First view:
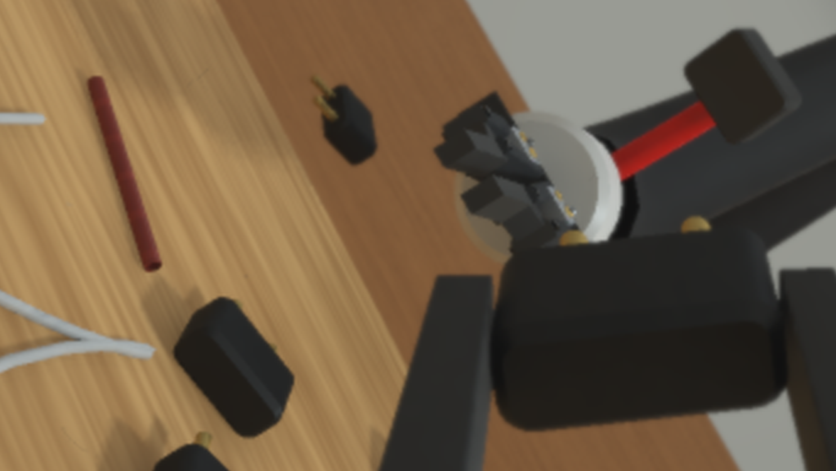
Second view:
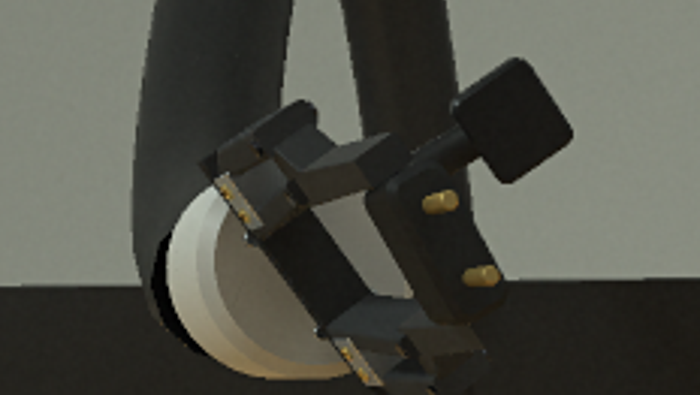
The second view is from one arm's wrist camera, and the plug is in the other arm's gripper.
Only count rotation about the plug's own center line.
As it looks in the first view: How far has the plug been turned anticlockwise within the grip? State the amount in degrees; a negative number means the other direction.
6

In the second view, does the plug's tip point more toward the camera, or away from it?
toward

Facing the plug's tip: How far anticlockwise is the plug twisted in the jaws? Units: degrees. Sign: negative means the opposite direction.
-6

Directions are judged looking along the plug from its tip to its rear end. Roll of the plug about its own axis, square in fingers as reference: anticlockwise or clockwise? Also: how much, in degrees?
clockwise, 6°
